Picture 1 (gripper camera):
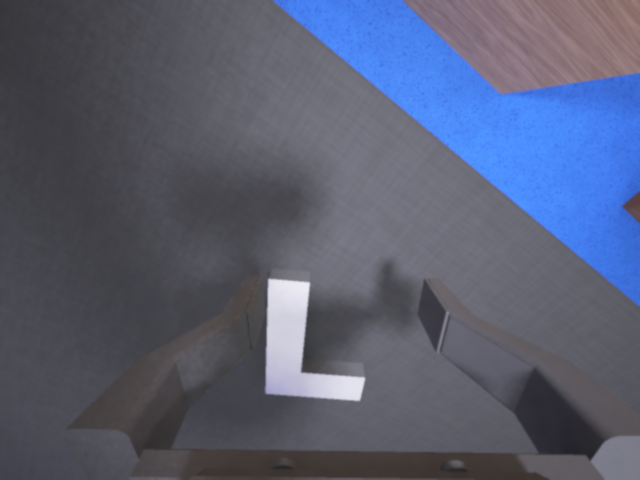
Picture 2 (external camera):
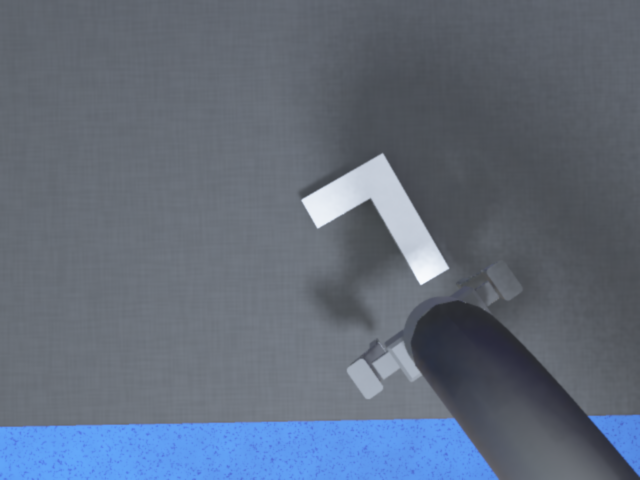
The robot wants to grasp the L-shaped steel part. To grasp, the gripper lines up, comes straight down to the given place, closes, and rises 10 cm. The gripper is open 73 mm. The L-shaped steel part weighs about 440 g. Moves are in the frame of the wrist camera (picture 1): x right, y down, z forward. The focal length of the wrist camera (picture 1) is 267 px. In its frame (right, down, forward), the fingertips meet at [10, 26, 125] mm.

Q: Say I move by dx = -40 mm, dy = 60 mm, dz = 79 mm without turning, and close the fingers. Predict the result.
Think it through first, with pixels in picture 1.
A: Open fingertips: [233, 351] and [328, 352]
Their height above the table: 8 mm
Way in: clear.
The fingers overlap it by 6 mm from their tips.
Width at the pads: 27 mm
Once gripped, the pads press on it head-on.
Weight: about 440 g
Center of mass: [301, 351], 12 mm horizontally from the middle of where it's gripped
The pads can hold that.
Answer: It's held firmly, and lifts cleanly.
